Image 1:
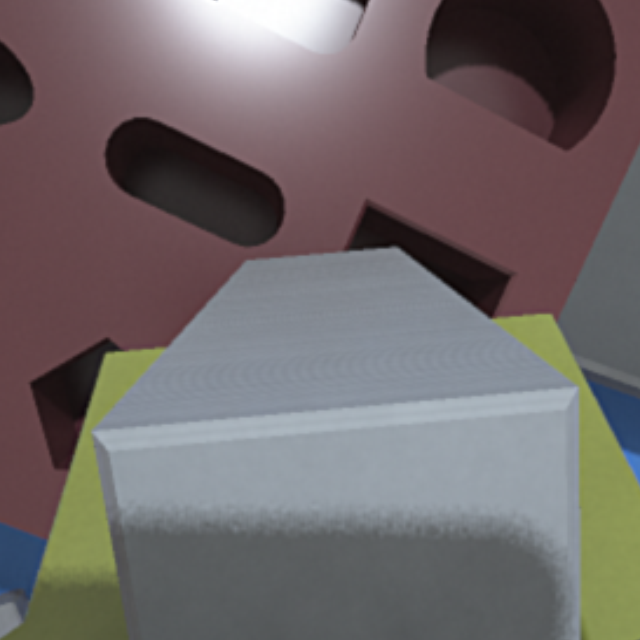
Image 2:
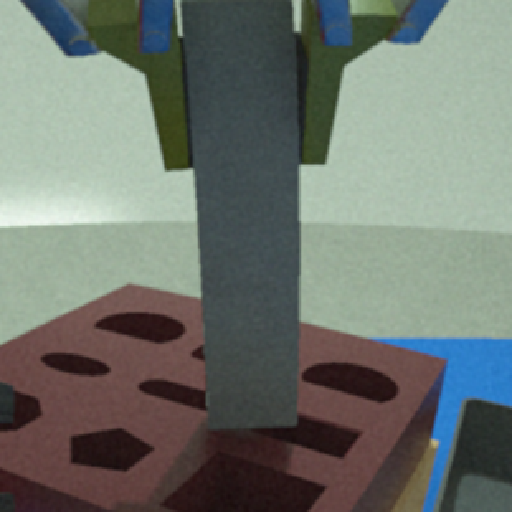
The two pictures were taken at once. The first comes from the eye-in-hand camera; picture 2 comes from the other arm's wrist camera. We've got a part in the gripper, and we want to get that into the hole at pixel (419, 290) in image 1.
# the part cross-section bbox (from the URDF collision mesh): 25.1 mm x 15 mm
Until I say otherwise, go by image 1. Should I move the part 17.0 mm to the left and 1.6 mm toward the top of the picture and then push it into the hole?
No. That move goes the wrong way. Swing the part's rear end 5.2 degrees to the right and 7.0 degrees toward the top of the picture, pivoting on its tip. Roll it 29.7 degrees clockwise, as seen from its rear end. Move the part 17.0 mm to the right and 1.6 mm toward the top of the picture. Then guide it straight in.
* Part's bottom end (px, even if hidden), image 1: [326, 298]
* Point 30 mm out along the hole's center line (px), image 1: [460, 286]
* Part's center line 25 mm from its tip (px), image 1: [328, 318]
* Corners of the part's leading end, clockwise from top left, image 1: [253, 265], [391, 253], [397, 331], [262, 343]
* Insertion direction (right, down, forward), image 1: [-0.14, -0.20, 0.97]
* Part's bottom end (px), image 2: [250, 415]
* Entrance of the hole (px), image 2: [306, 430]
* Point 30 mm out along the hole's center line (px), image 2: [318, 335]
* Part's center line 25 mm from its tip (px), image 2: [249, 339]
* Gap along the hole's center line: 4.2 mm
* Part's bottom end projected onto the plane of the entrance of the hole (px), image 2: [249, 428]
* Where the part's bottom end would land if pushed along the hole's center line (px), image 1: [323, 299]
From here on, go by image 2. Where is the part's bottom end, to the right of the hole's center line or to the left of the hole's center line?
Left
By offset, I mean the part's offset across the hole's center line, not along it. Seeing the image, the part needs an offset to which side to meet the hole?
The right
